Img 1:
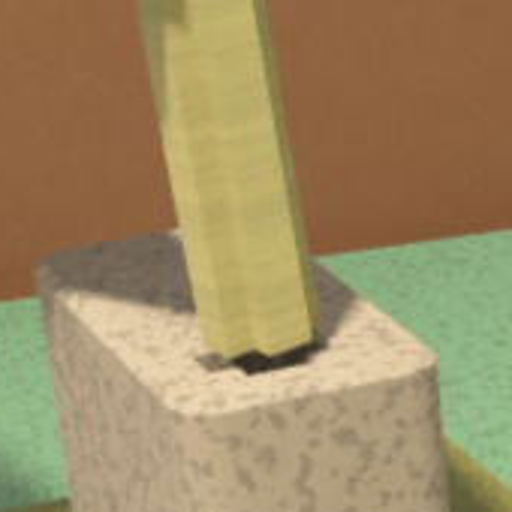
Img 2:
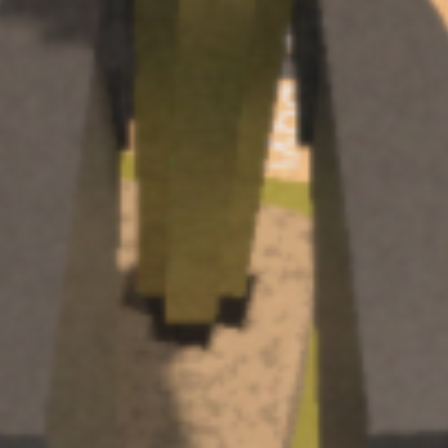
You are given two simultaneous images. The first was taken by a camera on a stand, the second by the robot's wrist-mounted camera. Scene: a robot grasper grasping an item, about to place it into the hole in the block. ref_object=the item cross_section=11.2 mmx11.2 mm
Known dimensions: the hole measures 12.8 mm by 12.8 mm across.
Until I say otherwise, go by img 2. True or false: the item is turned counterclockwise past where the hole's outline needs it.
True
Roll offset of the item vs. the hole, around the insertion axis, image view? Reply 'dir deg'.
ccw 12
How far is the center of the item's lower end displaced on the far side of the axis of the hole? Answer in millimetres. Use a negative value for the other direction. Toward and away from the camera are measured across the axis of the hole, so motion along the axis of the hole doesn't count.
+1.0
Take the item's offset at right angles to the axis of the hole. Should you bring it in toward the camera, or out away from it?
In toward the camera
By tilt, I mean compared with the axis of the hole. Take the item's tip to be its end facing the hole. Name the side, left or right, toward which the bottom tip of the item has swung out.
left
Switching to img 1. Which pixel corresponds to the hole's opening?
(260, 349)
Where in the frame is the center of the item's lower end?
(262, 335)
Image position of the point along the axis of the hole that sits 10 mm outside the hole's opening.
(249, 256)
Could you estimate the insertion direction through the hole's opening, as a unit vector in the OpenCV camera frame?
[0.04, 0.88, 0.48]
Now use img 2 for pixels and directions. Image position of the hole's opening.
(189, 290)
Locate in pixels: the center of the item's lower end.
(190, 273)
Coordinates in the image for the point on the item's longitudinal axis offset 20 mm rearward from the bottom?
(198, 179)
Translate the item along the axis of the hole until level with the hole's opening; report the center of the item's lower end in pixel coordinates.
(191, 281)
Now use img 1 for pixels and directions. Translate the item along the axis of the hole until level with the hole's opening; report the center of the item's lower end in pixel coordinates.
(264, 352)
